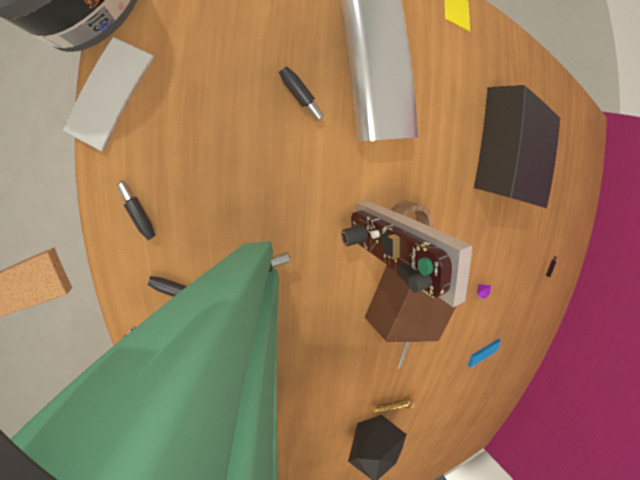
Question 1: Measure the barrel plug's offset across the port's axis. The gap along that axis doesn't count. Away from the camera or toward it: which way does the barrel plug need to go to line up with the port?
away

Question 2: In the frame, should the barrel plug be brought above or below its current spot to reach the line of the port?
Above

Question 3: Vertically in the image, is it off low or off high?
Low

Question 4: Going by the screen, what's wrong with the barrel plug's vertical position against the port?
It's low
